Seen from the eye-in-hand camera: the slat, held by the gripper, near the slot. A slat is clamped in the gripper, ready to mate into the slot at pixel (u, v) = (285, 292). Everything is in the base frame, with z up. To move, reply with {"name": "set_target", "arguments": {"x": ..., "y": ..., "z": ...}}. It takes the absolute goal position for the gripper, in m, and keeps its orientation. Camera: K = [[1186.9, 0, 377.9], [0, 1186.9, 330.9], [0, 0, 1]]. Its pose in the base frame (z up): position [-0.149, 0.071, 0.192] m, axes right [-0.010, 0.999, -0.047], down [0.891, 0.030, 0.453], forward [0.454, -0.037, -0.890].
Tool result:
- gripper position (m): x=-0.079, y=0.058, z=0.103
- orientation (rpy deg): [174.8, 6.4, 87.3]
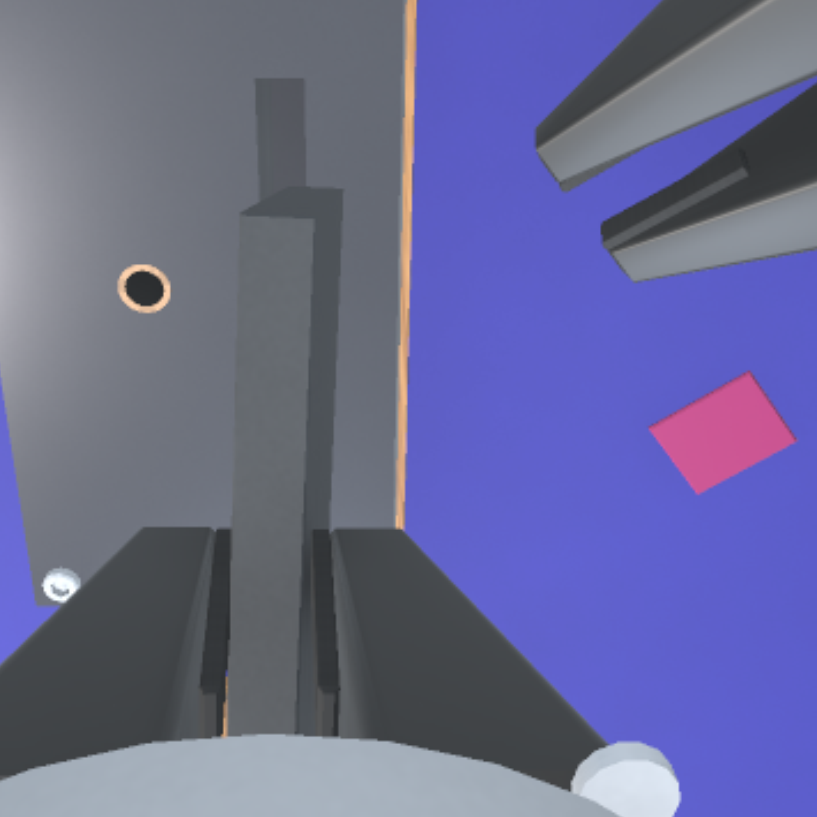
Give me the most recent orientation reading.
[174.8, 6.4, 87.3]
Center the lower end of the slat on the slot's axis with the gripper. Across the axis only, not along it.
{"name": "set_target", "arguments": {"x": -0.081, "y": 0.051, "z": 0.103}}
